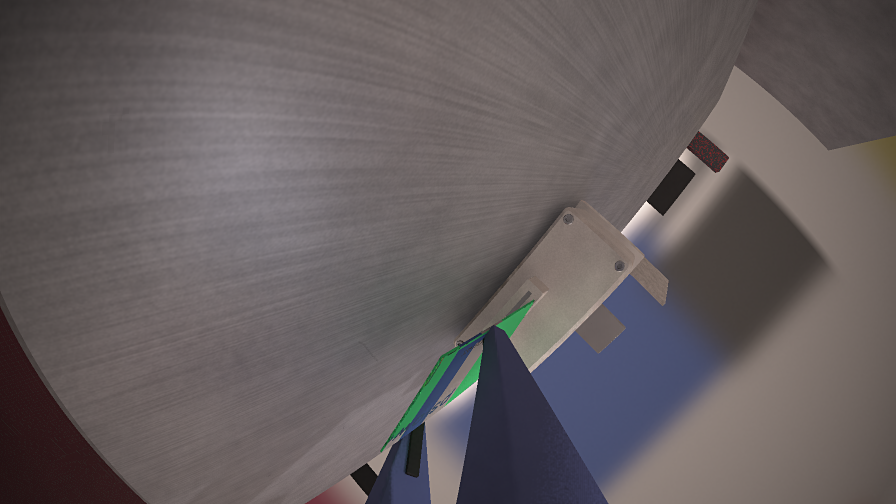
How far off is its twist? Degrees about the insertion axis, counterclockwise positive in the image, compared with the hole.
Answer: +8.8
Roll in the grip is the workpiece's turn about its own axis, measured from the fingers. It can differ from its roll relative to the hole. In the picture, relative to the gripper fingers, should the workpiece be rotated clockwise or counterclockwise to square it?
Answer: It should be rotated clockwise.
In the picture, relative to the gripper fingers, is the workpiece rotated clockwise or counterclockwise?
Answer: It's rotated counterclockwise.
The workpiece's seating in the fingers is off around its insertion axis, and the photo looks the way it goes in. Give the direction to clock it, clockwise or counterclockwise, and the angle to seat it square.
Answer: clockwise, 9.6°
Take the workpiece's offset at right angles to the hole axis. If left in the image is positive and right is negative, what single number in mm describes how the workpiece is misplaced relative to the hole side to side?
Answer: -6.8 mm
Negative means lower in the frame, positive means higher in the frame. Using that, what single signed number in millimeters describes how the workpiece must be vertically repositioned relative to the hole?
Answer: +5.1 mm
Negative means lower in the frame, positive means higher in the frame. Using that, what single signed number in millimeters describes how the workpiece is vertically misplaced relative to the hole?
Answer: -5.1 mm
